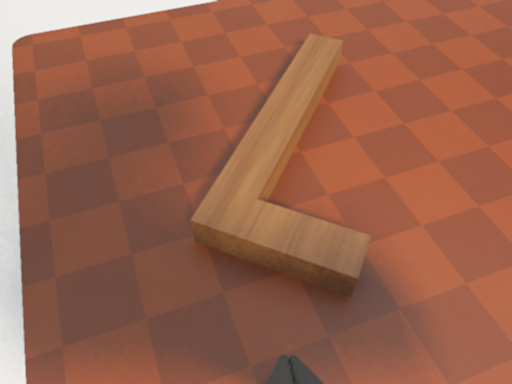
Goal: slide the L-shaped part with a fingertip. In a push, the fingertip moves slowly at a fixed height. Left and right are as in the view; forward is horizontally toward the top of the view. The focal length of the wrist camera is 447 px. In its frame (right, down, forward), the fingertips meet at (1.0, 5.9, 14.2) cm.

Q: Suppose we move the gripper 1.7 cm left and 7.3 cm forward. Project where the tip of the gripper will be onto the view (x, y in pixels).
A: (239, 200)

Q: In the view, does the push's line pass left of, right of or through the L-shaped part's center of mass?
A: Left of it

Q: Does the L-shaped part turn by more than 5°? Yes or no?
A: Yes
